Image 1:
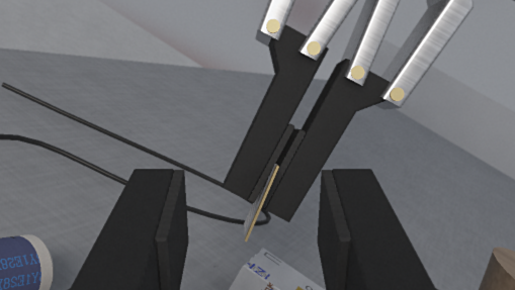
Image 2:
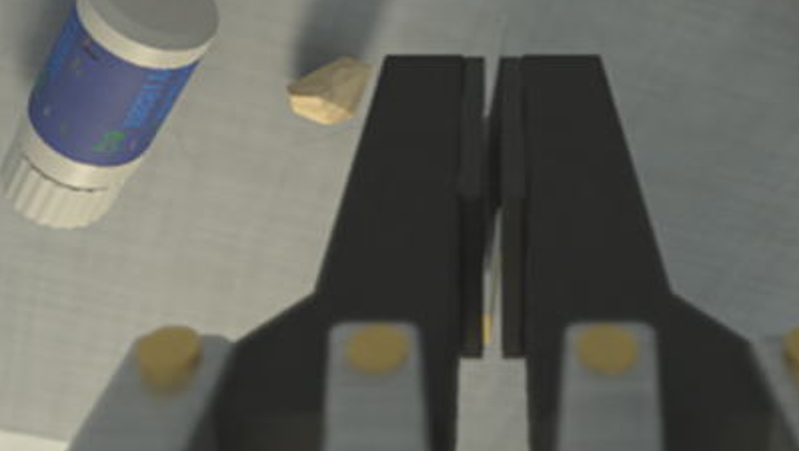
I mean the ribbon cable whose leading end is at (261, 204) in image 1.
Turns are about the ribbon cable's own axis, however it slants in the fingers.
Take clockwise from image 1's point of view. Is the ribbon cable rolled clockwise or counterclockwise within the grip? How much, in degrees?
5.1 degrees counterclockwise
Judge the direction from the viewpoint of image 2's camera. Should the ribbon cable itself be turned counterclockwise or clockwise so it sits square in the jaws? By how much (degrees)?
5.1 degrees counterclockwise
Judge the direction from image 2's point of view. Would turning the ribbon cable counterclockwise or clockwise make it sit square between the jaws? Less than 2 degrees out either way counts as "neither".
Counterclockwise
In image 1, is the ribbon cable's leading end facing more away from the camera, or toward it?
Toward
